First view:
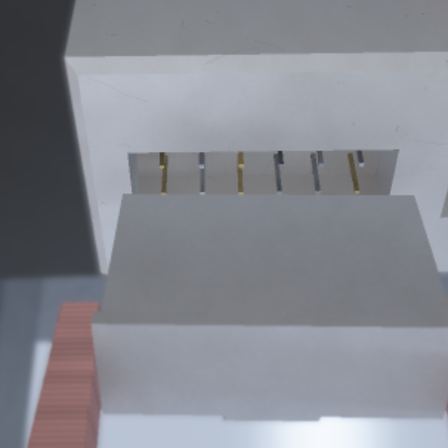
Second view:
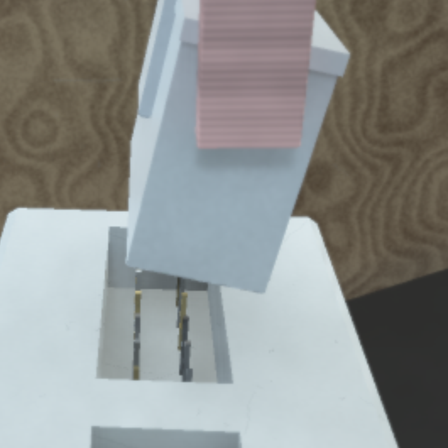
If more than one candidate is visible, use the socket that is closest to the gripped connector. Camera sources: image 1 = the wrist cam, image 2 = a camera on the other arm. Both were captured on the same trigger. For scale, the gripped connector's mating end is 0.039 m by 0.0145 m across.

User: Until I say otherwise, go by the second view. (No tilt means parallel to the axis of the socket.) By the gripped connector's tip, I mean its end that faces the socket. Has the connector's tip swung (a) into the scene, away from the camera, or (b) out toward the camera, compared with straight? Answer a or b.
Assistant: b
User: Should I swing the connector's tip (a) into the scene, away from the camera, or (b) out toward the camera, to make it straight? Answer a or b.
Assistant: a
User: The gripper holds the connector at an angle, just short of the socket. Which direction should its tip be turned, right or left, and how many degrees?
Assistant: Right, 11 degrees
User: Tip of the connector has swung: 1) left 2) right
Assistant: 1
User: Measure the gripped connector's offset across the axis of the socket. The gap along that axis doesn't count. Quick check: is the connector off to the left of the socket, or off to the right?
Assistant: It's off to the right.
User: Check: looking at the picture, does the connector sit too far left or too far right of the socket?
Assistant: Too far right
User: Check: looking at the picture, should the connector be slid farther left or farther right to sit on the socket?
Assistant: Farther left
